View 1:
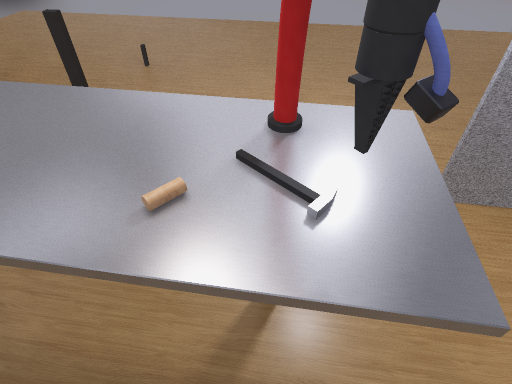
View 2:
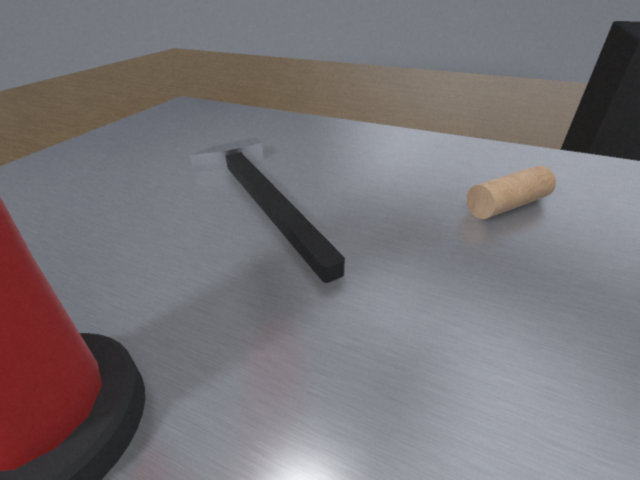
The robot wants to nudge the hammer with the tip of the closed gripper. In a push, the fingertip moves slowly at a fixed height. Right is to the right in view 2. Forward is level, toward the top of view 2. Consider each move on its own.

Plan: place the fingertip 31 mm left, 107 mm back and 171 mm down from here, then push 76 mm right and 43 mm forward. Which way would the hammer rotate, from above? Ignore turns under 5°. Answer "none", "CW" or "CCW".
CW

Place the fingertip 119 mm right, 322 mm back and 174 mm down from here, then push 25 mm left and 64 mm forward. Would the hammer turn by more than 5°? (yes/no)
no
